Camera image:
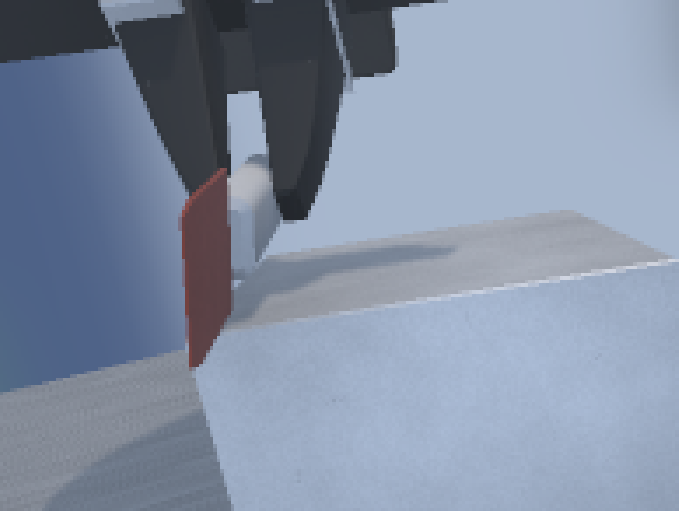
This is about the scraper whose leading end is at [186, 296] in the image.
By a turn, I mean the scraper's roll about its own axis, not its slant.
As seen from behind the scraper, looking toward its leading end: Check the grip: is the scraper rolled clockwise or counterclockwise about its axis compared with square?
counterclockwise
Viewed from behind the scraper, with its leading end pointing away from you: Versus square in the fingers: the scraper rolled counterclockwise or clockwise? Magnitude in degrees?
counterclockwise, 14°
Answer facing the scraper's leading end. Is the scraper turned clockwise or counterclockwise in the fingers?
clockwise
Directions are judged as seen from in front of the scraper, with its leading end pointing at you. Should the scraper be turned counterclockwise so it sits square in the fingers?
yes
